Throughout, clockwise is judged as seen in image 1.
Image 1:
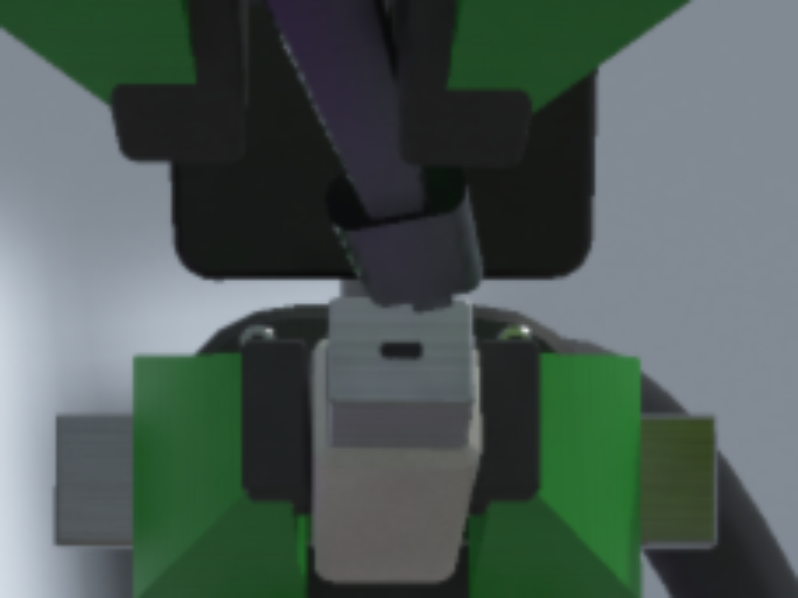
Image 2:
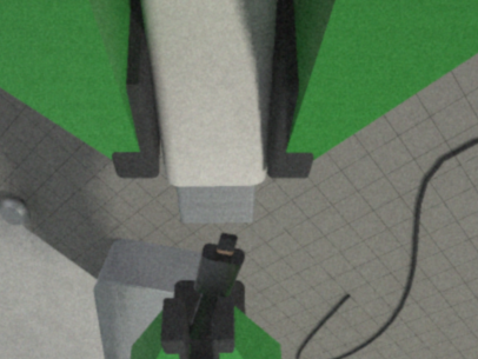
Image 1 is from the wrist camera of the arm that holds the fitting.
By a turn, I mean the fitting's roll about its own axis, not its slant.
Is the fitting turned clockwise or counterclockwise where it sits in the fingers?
Counterclockwise
